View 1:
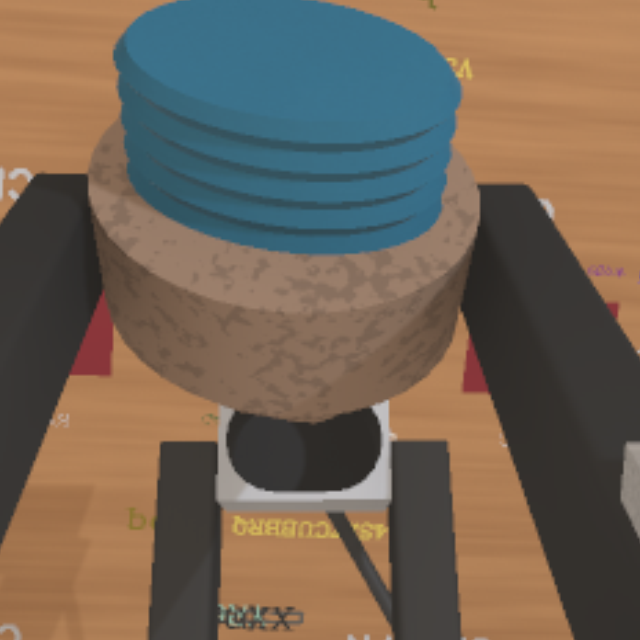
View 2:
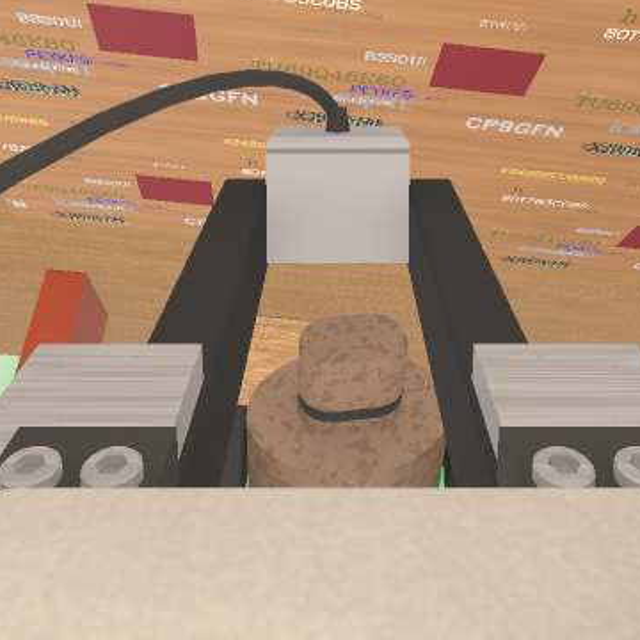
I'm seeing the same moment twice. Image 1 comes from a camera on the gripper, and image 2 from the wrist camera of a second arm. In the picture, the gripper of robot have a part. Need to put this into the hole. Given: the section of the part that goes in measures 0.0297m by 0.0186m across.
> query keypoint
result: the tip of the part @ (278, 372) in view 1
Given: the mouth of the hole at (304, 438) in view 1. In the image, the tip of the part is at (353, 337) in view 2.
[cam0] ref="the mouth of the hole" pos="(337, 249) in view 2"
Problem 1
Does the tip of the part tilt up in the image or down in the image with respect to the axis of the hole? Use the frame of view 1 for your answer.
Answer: Down

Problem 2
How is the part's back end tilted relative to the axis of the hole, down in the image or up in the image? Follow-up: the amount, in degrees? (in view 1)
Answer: 20 degrees up
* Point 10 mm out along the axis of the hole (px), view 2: (337, 287)

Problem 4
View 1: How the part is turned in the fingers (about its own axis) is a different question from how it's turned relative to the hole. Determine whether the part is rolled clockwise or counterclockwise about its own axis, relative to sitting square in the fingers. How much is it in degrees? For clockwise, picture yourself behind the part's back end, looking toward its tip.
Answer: 10 degrees clockwise

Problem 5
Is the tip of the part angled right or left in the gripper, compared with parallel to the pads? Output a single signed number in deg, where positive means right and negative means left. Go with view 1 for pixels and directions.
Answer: 0
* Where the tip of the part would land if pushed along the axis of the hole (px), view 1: (282, 397)
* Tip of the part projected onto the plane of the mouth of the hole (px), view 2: (353, 240)

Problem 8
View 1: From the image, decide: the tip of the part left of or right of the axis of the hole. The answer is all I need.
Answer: Left

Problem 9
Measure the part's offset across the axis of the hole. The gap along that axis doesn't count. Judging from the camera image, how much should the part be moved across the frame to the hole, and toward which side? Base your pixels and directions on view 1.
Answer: 4.3 mm toward the right
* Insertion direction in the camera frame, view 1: [0.01, 0.43, 0.90]

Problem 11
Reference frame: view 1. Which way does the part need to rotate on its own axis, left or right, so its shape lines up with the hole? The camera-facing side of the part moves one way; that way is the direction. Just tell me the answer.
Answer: Right

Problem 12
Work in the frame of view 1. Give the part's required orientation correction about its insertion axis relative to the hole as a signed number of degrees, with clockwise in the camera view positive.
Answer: -11°
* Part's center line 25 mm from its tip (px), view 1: (280, 292)
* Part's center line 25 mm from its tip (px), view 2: (349, 405)
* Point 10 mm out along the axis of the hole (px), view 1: (303, 431)

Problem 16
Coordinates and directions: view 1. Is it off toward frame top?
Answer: Yes

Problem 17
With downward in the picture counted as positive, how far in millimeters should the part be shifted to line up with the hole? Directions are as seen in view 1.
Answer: +7.9 mm

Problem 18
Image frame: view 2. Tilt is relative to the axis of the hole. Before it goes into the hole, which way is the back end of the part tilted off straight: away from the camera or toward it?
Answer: The back end is tilted 20° away from the camera.
